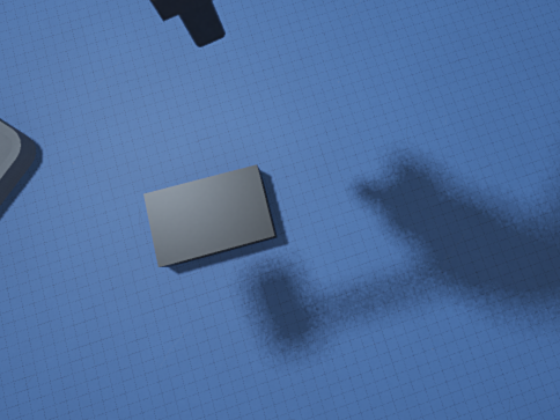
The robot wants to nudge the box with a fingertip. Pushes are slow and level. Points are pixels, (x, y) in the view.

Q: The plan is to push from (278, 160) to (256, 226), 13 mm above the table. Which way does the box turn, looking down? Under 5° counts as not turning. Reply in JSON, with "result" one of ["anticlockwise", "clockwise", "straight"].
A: {"result": "clockwise"}
